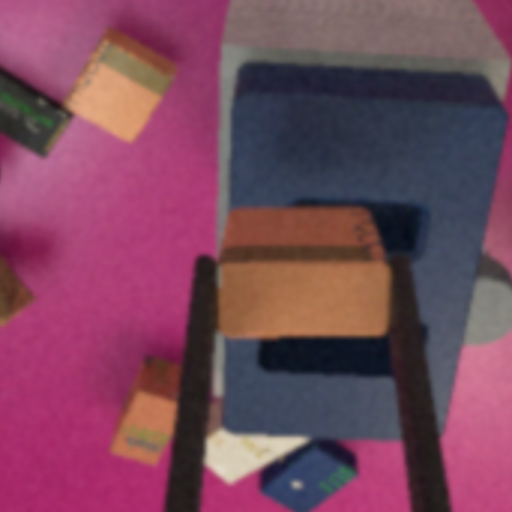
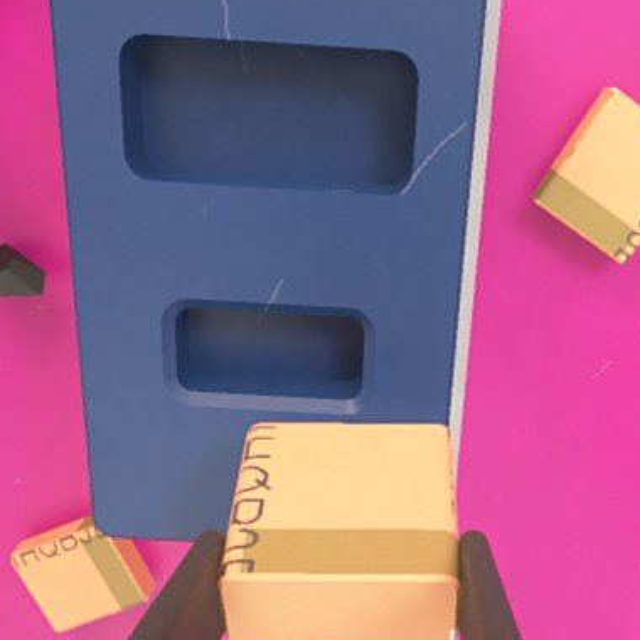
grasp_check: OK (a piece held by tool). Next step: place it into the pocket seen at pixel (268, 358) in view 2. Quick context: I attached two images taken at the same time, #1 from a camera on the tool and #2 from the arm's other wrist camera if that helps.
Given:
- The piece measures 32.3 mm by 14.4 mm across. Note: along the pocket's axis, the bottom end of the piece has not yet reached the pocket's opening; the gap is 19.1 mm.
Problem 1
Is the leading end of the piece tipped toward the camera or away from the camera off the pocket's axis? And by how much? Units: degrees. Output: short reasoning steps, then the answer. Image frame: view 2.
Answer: If it were straight, the piece would be seen about 21° from end-on
It's seen about 37° from end-on
Its back end leans 37 - 21 = 16° away from the camera, so its leading end points toward the camera
Final answer: toward, 16°
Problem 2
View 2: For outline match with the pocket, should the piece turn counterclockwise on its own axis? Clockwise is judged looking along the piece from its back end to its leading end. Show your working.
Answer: Across its leading end, its midline runs from [254, 457] to [446, 458]
Matched to the pocket, that would run from [254, 453] to [446, 463]
So it's rolled about 3° counterclockwise
Final answer: no
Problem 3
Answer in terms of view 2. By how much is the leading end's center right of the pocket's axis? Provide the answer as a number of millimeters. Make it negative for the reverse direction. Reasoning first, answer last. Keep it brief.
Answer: Leading end at [350, 458], pocket at [268, 358]
Gap along the axis ≈ 19.1 mm
Pushed straight in, it lands at [354, 419]
Its miss has a component of 98.0 px right
Scale that way ≈ 5.71 px/mm
Offset = 98.0 / 5.71 = 17.2 mm
Final answer: 17.2
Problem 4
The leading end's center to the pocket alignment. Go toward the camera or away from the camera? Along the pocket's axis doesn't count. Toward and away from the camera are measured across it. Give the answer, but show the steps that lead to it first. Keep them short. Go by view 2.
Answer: View 2: leading end at [350, 458], pocket at [268, 358]
View 1: leading end at [298, 238], pocket at [355, 231]
Let g be the gap along the axis, d the offset away from view 2's camera, and s the offset to the right in view 2
s ≈ 17.2 mm
In view 2 it looks 9.4 mm out along the axis: 0.29 g + 0.94 d - 0.16 s = 9.4
In view 1 it looks 0.0 mm out along the axis: 0.57 g - 0.75 d - 0.33 s = 0.0
Solving: g = 19.2 mm, d = 7.0 mm
Final answer: toward
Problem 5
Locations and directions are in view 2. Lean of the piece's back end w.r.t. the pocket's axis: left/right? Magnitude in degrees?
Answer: right, 4°
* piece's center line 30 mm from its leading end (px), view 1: [302, 290]
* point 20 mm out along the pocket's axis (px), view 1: [362, 280]
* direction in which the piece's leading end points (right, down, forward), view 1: [-0.01, -0.19, 0.98]
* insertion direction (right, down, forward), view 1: [0.00, -0.46, 0.89]
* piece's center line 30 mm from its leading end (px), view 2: [342, 589]
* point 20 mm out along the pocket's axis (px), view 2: [254, 392]
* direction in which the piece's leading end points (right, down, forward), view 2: [0.01, -0.67, 0.74]
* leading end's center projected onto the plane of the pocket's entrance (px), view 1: [297, 193]
